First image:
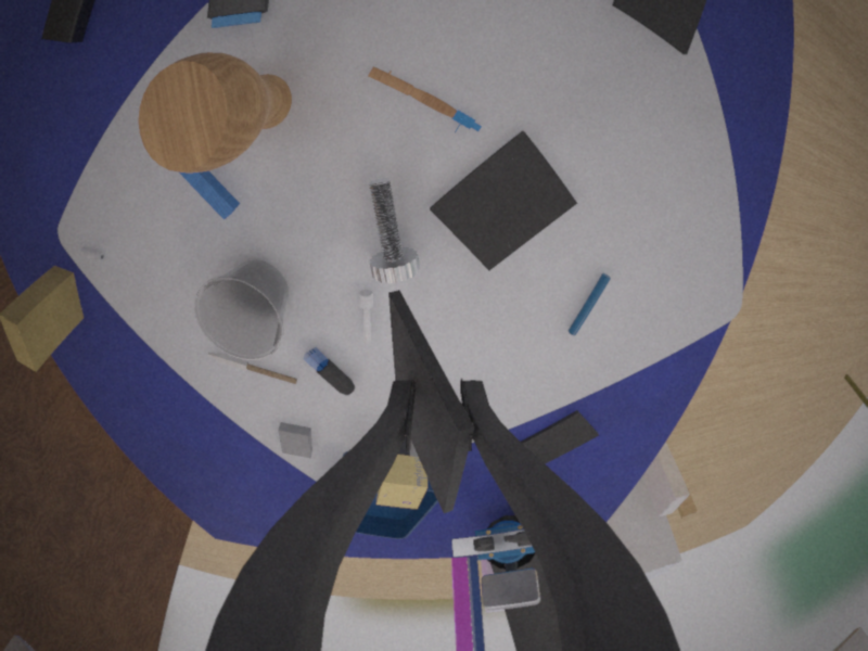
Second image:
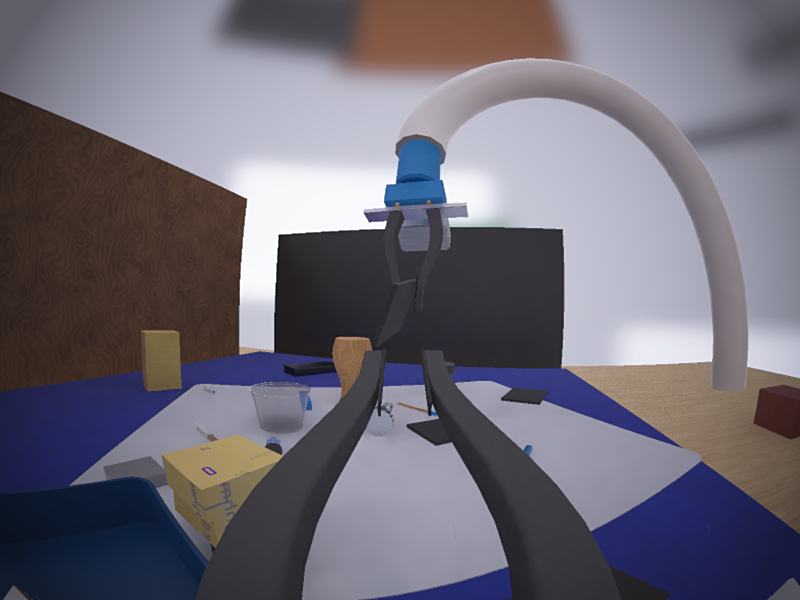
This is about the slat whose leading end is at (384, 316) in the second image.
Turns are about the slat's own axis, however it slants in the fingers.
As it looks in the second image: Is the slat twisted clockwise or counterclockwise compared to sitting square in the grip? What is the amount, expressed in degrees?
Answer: Clockwise, 22 deg
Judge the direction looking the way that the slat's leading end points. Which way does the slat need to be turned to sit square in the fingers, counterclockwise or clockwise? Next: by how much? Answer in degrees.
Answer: Clockwise, 22 deg
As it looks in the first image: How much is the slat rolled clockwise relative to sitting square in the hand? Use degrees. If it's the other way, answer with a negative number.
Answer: -22
